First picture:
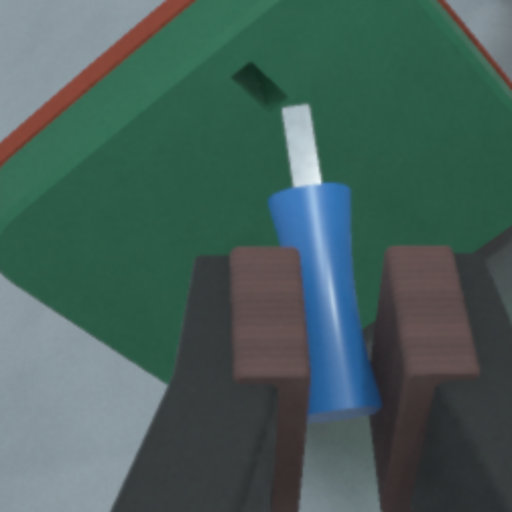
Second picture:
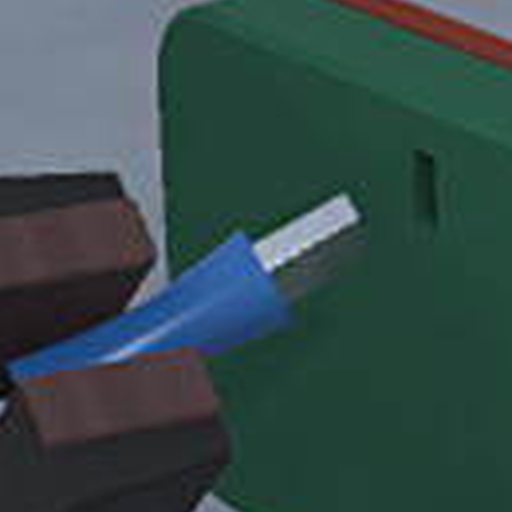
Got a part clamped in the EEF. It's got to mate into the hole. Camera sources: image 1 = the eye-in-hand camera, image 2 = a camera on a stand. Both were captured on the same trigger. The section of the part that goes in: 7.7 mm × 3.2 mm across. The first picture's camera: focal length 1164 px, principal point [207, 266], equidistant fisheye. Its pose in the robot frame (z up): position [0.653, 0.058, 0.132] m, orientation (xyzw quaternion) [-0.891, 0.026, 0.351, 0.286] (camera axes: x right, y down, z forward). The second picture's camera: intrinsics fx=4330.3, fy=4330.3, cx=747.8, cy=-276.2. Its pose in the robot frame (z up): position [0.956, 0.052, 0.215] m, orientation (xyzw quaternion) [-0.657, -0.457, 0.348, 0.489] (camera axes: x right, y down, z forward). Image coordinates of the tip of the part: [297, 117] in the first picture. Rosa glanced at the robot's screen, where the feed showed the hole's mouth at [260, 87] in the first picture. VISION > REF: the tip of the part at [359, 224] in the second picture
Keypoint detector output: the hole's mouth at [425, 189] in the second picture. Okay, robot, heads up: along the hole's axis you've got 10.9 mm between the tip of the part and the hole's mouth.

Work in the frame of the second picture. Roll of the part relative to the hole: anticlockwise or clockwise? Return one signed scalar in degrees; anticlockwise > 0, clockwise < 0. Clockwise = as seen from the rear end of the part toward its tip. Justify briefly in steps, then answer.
Across its tip, its midline runs from [352, 211] to [367, 236]
Matched to the hole, that would run from [354, 216] to [364, 231]
So it's rolled about 29° clockwise
Answer: -29
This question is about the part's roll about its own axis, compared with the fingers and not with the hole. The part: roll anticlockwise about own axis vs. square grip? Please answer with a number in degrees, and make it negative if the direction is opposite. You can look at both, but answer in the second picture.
+7
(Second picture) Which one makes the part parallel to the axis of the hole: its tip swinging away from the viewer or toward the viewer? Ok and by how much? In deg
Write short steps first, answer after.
If it were straight, the part would be seen about 56° from end-on
It's seen about 87° from end-on
Its rear end leans 87 - 56 = 31° away from the viewer, so its tip points toward the viewer
Answer: Away, 31 degrees
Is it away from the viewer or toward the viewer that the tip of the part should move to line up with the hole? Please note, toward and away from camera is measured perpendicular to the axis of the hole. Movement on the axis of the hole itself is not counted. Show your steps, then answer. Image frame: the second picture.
The second picture: tip at [359, 224], hole at [425, 189]
The first picture: tip at [297, 117], hole at [260, 87]
Let g be the gap along the axis, d the offset away from the second picture's camera, and s the offset downward in the second picture
s ≈ 1.0 mm
In the second picture it looks 6.9 mm out along the axis: 0.82 g + 0.58 d = 6.9
In the first picture it looks 2.9 mm across the axis (right is positive): -0.63 d + 0.77 s = 2.9
Solving: g = 10.8 mm, d = -3.4 mm
Answer: Away
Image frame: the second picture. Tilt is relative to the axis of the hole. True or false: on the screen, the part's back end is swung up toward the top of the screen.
False
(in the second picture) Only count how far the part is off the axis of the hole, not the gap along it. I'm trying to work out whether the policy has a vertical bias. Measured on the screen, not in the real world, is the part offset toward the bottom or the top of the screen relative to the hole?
Bottom
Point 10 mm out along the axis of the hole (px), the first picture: [276, 133]
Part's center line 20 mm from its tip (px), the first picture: [321, 282]
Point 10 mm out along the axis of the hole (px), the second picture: [344, 217]
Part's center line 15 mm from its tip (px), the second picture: [221, 303]
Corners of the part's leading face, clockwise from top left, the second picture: [344, 193], [359, 217], [375, 254], [360, 230]
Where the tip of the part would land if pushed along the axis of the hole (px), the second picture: [447, 193]
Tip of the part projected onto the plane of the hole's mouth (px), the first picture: [278, 67]
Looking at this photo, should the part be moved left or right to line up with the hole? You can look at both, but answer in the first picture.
It should be moved left.
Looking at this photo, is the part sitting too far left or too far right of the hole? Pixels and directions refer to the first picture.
It's sitting too far right.
